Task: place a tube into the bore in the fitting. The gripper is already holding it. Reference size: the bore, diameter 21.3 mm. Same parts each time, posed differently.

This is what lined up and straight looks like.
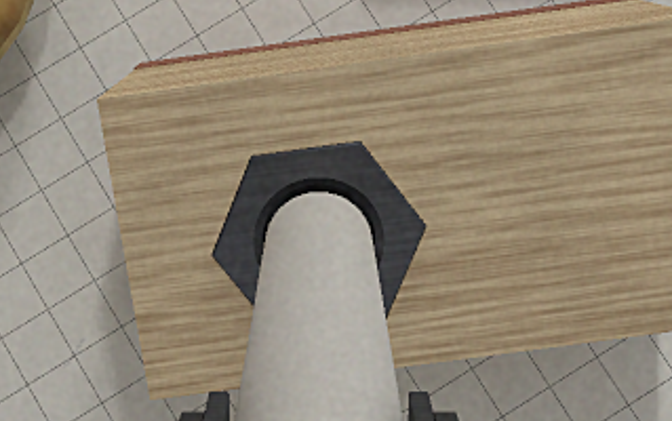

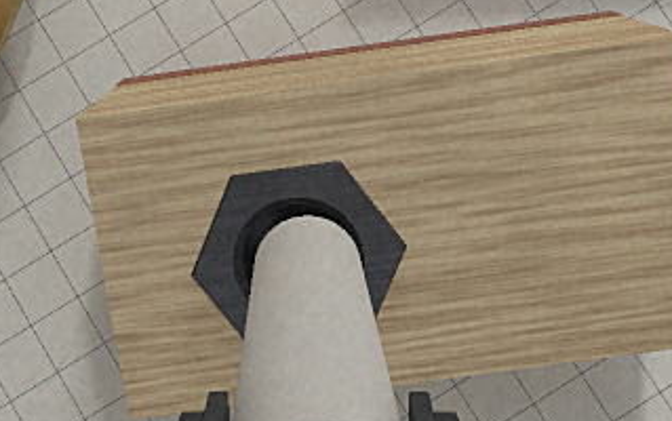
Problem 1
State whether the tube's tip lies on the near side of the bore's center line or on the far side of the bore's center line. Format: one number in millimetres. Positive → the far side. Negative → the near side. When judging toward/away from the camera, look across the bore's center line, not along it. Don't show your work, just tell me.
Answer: 1
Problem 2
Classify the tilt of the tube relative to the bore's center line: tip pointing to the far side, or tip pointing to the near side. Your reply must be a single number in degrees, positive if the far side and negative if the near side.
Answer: 3
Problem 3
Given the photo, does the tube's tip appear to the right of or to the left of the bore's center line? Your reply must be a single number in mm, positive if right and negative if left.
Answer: 2
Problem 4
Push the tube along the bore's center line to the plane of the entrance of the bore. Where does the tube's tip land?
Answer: (307, 267)

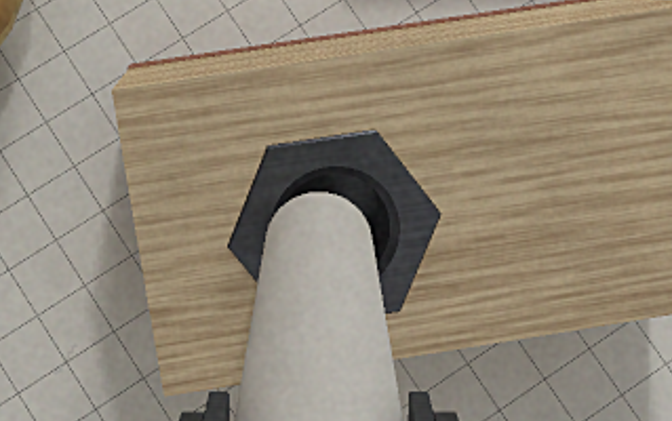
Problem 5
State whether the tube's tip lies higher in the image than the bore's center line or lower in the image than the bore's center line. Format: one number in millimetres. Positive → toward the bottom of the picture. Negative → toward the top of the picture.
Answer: 2
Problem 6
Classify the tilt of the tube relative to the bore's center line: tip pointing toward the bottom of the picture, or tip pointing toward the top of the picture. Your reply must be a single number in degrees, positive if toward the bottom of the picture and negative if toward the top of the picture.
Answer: -2
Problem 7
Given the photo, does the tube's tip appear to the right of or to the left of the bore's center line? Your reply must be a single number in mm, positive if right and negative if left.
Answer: -3
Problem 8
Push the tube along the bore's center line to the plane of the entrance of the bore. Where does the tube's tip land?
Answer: (317, 241)

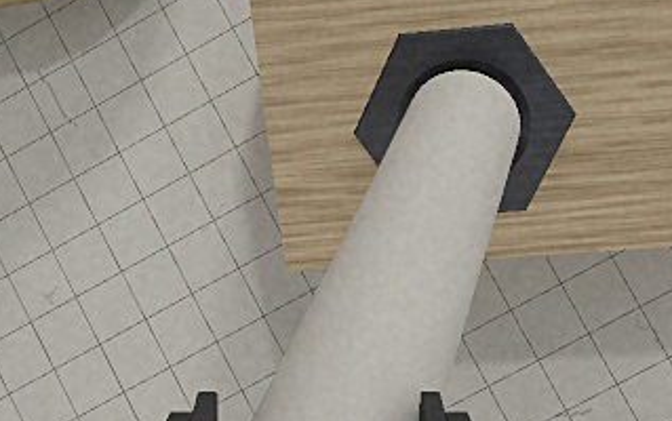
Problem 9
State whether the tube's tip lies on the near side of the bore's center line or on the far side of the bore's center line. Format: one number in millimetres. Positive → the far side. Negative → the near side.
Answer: -3
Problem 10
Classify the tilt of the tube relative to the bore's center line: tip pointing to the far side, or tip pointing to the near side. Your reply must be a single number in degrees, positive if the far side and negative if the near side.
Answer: -8
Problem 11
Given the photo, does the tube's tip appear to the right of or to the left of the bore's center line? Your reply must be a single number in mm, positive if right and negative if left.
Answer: 0
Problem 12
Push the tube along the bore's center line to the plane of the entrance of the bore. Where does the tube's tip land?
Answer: (464, 111)

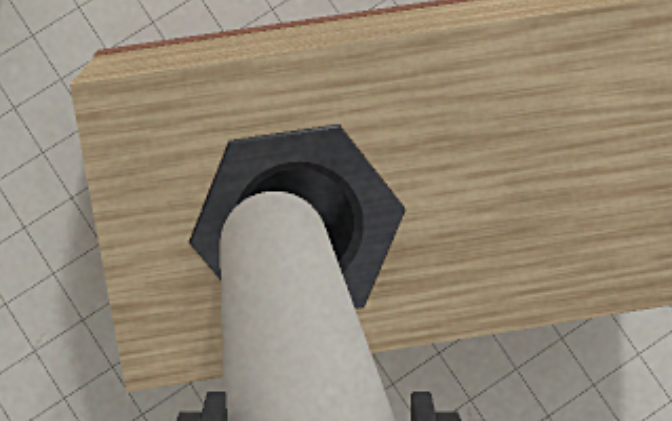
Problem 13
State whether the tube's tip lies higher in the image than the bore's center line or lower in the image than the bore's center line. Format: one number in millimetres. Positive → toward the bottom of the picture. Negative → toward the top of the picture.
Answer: 3
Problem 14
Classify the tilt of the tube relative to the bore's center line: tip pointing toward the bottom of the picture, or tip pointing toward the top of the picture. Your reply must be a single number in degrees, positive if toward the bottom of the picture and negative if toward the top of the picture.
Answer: 0
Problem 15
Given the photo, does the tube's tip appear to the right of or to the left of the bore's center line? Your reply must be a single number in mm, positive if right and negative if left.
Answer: -5
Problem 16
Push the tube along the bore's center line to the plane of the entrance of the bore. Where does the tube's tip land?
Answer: (273, 243)

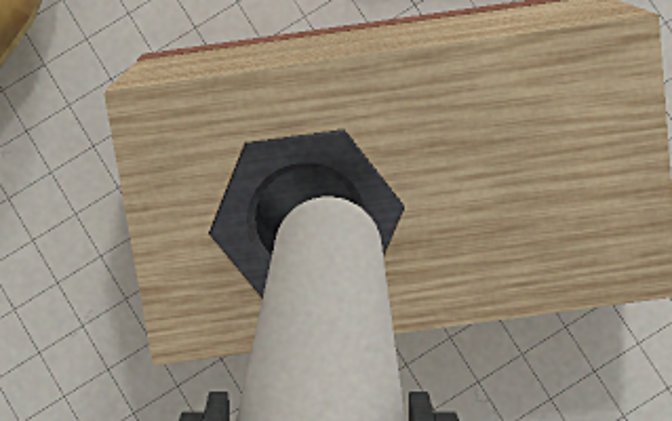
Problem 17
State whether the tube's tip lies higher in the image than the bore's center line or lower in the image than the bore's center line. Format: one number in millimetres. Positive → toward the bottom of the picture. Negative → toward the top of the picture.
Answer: -1
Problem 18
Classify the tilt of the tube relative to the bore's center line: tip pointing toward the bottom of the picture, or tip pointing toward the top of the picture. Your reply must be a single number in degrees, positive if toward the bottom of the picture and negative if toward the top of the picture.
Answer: 2
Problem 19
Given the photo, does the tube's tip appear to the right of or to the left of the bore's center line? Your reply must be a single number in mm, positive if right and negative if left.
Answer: 4
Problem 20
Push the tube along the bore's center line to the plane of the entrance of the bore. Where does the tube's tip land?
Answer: (327, 216)

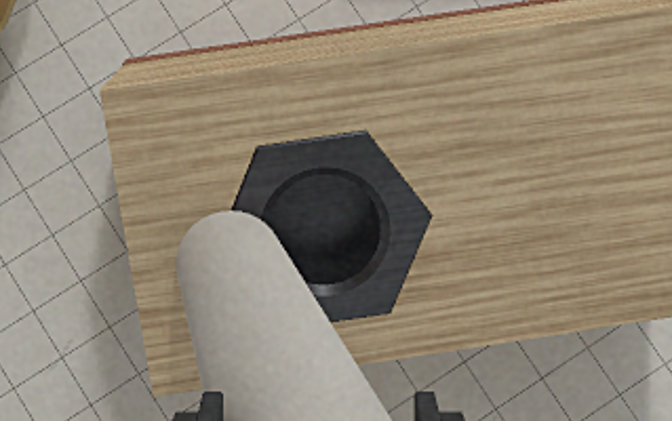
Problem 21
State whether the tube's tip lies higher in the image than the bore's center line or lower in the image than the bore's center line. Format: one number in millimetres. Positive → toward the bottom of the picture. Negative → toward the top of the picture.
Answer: 5
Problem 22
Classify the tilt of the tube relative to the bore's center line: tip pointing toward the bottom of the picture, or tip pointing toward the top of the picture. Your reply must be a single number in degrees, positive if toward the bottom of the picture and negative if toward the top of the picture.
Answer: 1
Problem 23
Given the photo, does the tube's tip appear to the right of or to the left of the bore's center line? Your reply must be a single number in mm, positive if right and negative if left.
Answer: -18
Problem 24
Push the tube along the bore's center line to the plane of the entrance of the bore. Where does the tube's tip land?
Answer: (229, 262)

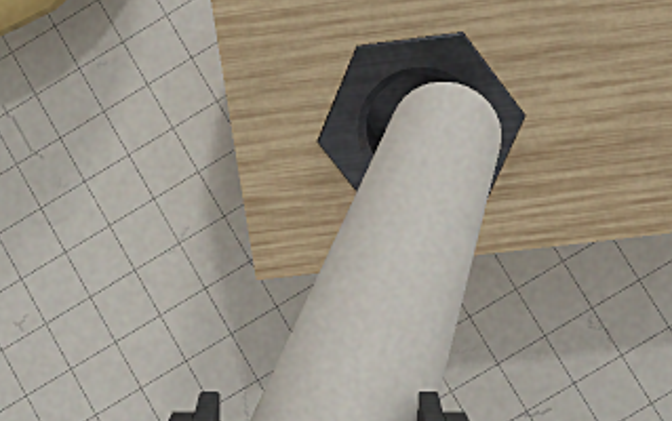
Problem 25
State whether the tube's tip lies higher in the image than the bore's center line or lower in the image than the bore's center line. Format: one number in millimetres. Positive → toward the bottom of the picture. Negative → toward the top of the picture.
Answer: -4
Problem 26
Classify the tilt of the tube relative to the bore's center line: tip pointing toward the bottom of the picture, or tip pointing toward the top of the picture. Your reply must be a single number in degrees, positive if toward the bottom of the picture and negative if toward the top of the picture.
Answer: -10
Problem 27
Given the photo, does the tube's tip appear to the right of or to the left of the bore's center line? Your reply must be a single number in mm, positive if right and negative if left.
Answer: 4
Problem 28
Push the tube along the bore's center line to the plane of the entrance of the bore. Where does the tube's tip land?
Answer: (441, 112)
